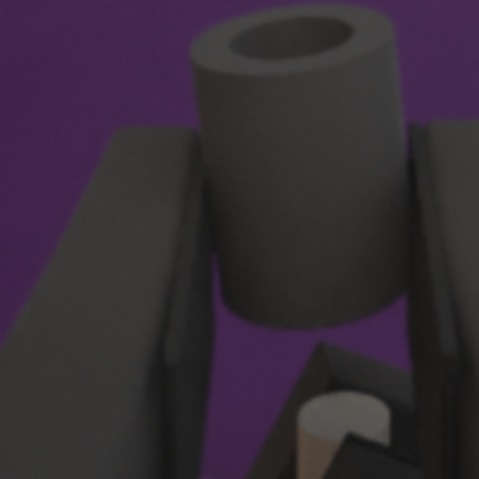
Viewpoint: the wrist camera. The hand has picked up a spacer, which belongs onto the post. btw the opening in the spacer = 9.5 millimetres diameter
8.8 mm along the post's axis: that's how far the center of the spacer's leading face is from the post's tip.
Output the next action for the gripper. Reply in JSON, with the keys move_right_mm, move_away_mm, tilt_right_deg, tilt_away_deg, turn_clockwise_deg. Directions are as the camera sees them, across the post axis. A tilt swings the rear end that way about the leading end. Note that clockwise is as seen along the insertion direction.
{"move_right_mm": 1.9, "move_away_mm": -4.7, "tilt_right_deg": 6, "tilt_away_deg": 1, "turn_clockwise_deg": 0}
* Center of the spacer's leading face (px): (320, 282)
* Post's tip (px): (344, 415)
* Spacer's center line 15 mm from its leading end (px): (299, 104)
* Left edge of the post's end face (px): (298, 417)
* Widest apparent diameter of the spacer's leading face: 198 px
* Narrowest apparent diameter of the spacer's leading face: 90 px
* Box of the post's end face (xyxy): [298, 392, 389, 440]
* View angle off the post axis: 60.1°
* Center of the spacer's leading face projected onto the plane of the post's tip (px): (320, 385)
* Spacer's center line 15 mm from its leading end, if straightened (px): (319, 102)
